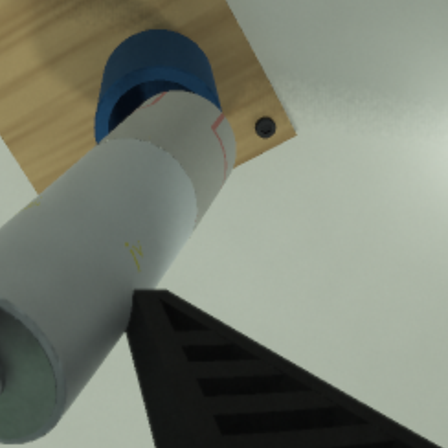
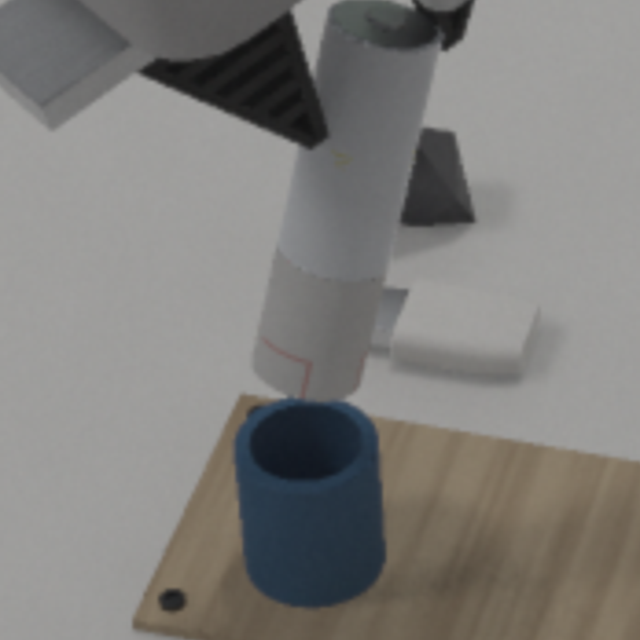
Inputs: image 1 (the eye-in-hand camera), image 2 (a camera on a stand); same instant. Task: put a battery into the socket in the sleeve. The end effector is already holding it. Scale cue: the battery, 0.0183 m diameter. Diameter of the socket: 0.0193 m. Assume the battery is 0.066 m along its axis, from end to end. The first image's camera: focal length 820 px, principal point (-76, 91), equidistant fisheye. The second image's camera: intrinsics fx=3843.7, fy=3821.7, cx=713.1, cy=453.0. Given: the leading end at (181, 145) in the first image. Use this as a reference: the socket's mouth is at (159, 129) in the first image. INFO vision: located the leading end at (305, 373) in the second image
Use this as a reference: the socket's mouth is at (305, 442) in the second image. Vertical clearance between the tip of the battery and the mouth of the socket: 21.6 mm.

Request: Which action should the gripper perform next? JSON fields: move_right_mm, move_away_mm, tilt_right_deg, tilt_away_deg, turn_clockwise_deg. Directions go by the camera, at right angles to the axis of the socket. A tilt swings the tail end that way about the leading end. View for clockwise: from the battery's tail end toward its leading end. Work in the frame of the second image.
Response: {"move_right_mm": -0.9, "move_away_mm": 6.4, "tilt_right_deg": -15, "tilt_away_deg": -11, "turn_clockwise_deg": 0}
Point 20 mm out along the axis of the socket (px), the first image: (159, 172)
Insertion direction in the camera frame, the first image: [0.26, -0.31, 0.91]
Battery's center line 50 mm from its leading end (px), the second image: (366, 106)
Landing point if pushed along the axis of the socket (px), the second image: (313, 467)
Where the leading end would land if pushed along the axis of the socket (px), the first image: (177, 101)
